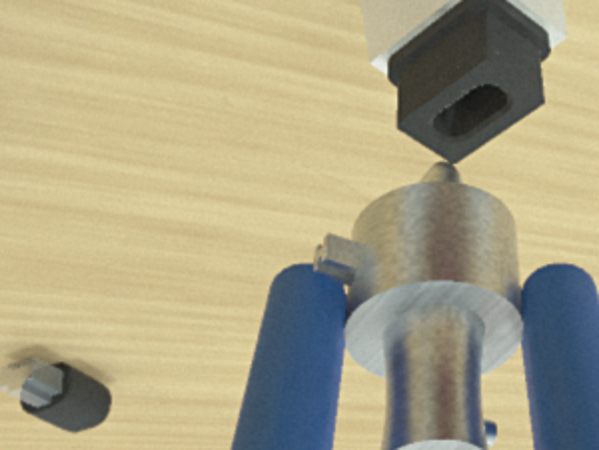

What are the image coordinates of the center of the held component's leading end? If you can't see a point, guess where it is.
(433, 181)
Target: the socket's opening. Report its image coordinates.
(469, 114)
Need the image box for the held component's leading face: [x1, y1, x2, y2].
[411, 161, 456, 200]
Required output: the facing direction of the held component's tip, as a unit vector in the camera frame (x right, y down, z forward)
[0.00, -0.64, 0.77]
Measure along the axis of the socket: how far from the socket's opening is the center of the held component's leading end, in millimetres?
10 mm
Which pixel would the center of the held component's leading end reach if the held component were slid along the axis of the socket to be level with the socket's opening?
(433, 137)
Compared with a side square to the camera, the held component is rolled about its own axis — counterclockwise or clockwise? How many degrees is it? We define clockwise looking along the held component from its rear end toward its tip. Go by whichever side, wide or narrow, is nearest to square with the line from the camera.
28.9° clockwise
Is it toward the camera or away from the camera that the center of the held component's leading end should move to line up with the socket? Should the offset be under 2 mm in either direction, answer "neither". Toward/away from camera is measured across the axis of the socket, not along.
toward
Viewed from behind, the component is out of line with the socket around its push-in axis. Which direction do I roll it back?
Clockwise
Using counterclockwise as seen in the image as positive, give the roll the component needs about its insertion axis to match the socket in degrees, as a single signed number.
-14.8
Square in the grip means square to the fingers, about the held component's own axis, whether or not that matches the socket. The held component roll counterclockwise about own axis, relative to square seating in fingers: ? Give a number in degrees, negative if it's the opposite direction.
-28.9
